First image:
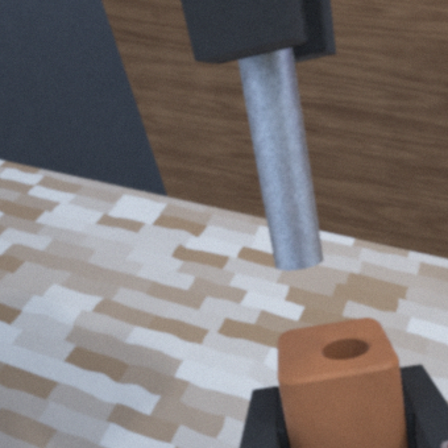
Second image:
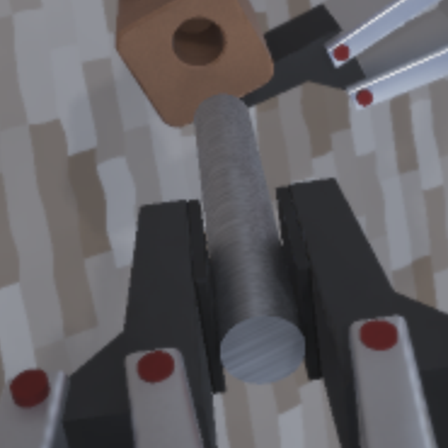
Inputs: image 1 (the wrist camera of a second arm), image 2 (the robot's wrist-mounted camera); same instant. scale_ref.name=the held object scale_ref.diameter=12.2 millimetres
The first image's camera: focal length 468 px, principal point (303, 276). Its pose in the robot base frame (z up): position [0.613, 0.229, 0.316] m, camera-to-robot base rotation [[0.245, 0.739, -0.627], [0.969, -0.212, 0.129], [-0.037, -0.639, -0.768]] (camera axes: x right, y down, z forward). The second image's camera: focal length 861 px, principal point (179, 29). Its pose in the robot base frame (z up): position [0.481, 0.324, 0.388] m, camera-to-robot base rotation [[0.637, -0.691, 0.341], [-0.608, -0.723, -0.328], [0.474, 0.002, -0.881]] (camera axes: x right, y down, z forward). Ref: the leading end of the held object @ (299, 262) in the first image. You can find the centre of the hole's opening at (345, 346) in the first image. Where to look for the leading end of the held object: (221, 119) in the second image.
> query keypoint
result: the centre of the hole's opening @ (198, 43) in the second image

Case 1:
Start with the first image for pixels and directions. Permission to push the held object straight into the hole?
Not yet. Move the held object 8 mm right. Then push it straight in.
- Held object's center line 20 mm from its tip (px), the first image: (286, 182)
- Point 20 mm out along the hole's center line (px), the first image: (334, 275)
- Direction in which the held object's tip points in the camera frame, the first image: [0.15, 0.94, 0.30]
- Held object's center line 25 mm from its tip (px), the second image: (233, 181)
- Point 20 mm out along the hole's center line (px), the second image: (203, 79)
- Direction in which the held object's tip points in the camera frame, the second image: [-0.04, -0.37, 0.93]
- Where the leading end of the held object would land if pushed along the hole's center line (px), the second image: (213, 71)
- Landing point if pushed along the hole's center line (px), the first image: (313, 351)
